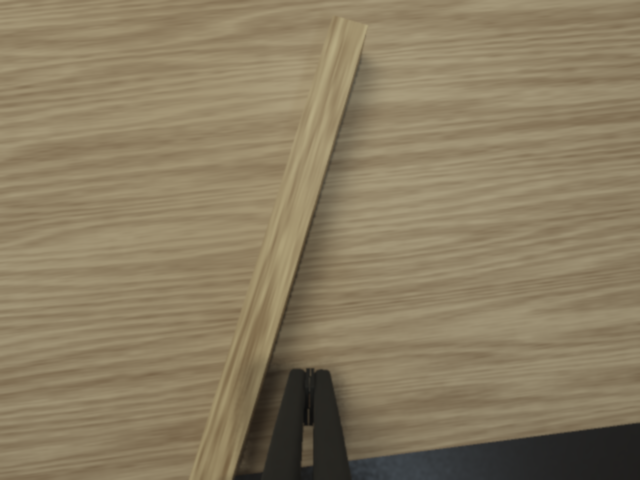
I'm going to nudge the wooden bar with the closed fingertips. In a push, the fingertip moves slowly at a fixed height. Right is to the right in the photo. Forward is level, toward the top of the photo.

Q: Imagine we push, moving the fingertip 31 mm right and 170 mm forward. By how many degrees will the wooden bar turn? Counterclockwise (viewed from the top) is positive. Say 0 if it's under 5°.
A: 0
